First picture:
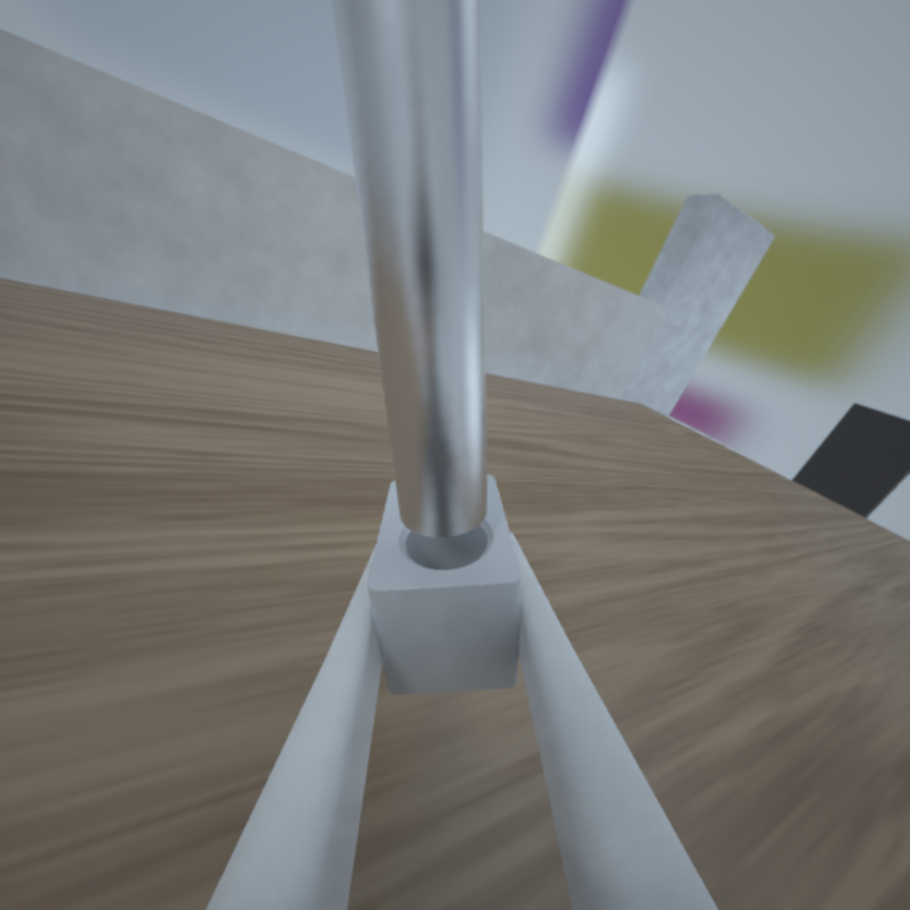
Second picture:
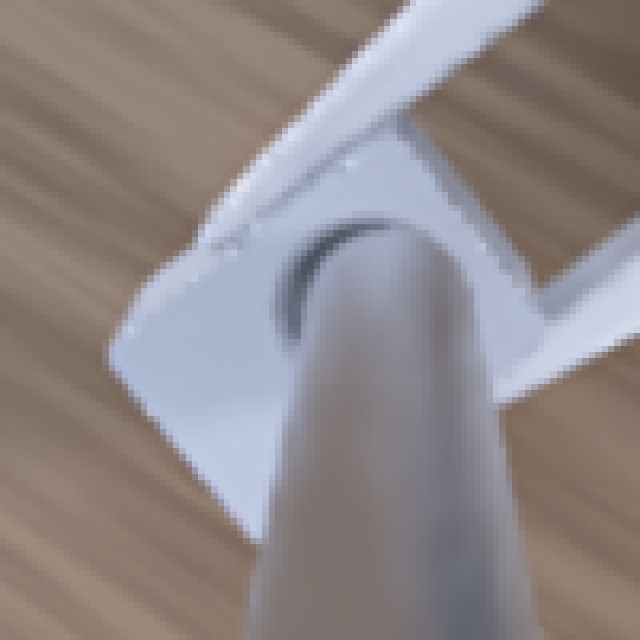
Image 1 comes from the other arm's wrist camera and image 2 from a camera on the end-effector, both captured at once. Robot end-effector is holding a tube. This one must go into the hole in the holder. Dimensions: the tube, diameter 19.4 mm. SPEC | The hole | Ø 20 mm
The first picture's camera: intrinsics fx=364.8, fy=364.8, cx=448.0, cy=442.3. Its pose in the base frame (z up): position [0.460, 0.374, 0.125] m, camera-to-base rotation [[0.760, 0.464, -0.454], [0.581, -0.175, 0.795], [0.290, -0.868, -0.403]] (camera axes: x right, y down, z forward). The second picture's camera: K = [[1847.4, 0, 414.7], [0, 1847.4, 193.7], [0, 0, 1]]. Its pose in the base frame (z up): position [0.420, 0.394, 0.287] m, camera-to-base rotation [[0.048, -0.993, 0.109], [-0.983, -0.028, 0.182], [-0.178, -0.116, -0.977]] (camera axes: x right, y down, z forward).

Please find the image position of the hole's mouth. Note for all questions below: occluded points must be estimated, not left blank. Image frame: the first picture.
(446, 535)
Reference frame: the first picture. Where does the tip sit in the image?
(443, 509)
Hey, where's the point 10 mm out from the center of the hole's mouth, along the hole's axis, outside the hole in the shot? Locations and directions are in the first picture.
(443, 500)
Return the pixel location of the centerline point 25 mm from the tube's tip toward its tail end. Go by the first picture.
(435, 401)
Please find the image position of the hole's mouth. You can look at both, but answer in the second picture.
(368, 308)
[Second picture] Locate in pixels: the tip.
(390, 311)
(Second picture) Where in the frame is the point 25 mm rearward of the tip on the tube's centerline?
(390, 370)
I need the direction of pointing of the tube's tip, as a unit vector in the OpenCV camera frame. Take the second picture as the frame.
[-0.01, -0.17, 0.98]
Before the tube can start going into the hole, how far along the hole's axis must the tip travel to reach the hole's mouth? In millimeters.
10.0 mm
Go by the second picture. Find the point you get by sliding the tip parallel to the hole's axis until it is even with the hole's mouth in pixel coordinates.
(390, 292)
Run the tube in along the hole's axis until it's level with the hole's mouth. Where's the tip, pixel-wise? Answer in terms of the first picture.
(446, 544)
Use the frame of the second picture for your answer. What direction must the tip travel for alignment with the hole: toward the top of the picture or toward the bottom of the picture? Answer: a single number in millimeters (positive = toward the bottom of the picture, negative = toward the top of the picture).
2.0
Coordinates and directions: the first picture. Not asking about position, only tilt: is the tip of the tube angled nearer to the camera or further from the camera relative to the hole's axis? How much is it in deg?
0°
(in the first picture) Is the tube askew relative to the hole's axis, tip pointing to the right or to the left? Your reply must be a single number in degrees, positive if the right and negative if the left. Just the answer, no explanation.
0
